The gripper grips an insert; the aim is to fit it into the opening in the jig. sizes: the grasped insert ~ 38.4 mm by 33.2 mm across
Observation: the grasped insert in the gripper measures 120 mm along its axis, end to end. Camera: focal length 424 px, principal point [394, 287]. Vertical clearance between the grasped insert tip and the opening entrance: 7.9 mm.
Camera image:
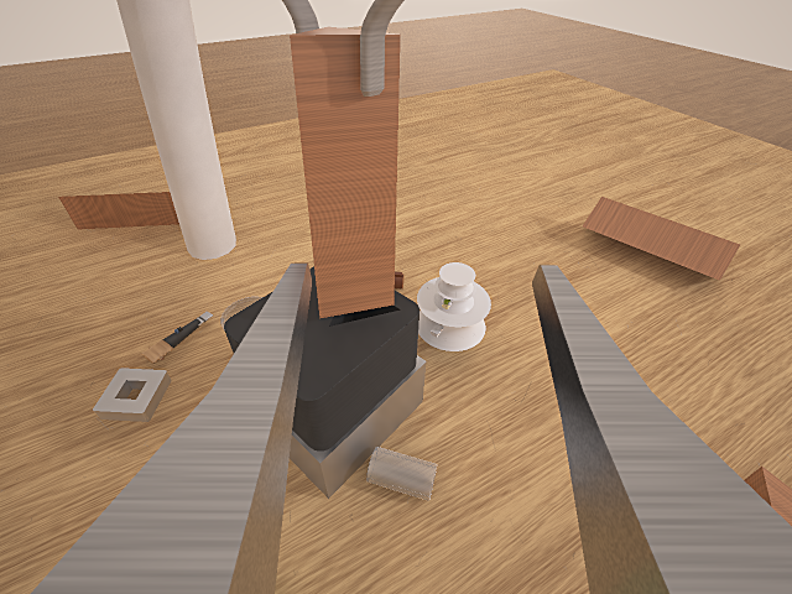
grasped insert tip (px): [352, 298]
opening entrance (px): [360, 303]
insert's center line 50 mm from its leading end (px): [348, 211]
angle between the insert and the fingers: 0.0°
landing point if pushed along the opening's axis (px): [353, 309]
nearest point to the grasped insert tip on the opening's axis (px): [359, 293]

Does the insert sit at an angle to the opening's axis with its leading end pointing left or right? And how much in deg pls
left, 1.5°

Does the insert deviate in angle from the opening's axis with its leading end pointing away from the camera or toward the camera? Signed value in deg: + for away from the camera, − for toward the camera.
-6.5

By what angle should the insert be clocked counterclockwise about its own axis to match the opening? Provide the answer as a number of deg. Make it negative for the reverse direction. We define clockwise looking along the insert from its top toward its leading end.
0.5

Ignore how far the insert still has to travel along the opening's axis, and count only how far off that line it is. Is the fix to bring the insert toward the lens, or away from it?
Away from the lens, 4.0 mm.
